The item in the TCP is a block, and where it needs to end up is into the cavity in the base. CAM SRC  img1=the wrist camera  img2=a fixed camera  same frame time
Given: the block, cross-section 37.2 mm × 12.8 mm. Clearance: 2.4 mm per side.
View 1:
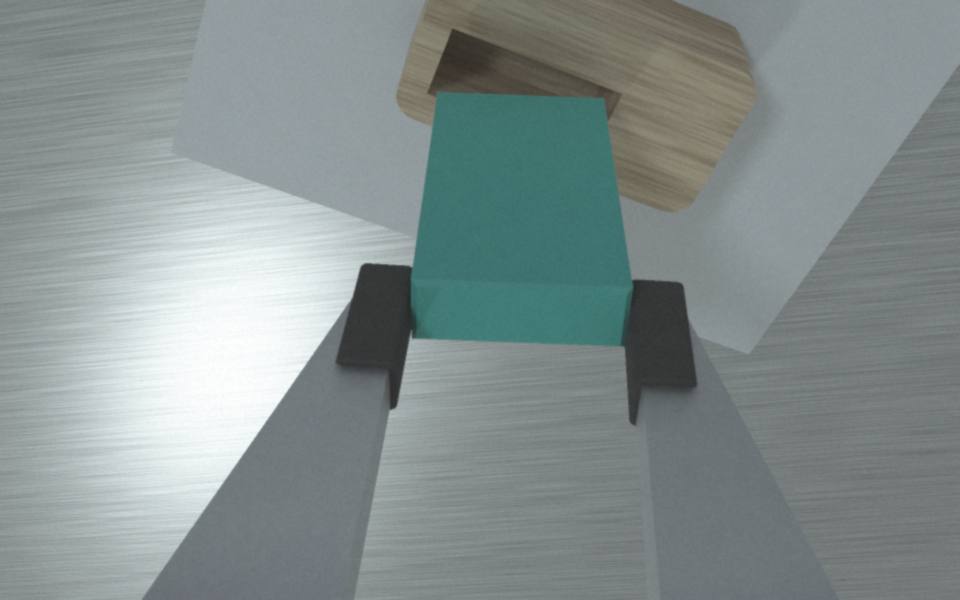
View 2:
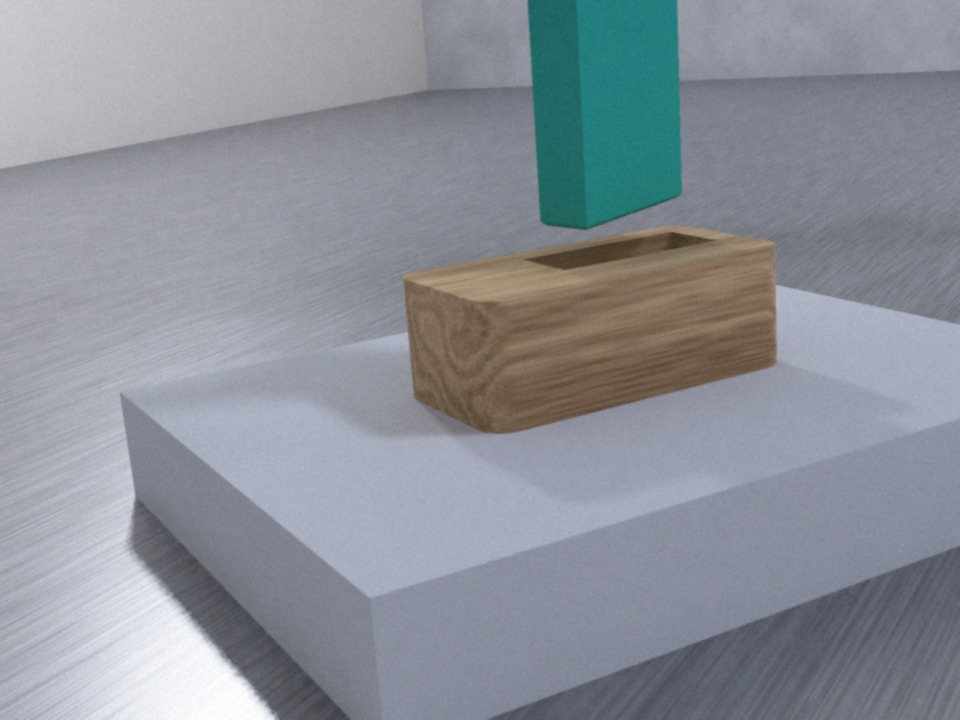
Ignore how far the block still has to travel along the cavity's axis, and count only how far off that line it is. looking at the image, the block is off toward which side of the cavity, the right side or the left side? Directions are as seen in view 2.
the left side

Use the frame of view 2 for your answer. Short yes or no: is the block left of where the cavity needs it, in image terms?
Yes

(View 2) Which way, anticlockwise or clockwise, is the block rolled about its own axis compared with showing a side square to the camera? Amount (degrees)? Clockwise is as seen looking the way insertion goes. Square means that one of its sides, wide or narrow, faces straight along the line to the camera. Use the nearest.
Clockwise, 35.9 degrees

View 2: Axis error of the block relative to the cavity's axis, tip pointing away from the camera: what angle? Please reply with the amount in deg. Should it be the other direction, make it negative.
3.0

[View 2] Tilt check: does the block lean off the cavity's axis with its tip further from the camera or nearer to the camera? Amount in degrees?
Further, 3.0 degrees

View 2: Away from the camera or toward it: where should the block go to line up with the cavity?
Toward it

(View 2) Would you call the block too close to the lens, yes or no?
No

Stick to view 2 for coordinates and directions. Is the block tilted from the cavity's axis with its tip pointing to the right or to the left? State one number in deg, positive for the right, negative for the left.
-0.4

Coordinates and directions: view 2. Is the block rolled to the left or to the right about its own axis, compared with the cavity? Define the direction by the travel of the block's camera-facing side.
Right

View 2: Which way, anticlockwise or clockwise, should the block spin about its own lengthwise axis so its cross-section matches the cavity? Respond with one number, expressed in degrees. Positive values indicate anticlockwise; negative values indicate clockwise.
-19.4
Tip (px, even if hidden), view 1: [519, 119]
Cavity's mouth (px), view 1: [524, 93]
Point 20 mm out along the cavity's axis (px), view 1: [520, 136]
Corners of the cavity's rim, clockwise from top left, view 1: [452, 28], [622, 93], [591, 154], [426, 93]
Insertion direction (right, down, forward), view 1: [0.07, -0.61, 0.79]
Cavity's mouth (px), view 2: [620, 249]
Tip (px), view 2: [613, 211]
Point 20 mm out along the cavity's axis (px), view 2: [616, 161]
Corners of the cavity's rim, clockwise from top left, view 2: [522, 259], [671, 231], [718, 240], [564, 270]
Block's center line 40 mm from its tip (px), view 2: [606, 30]
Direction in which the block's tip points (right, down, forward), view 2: [0.07, 0.95, 0.31]
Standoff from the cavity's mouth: 8.6 mm
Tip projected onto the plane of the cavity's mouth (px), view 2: [615, 248]
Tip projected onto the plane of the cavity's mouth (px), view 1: [520, 101]

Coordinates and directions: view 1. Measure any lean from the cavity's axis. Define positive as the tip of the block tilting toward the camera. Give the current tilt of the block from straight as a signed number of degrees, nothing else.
-2.1

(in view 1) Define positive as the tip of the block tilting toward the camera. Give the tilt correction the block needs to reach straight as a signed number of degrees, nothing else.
2.1
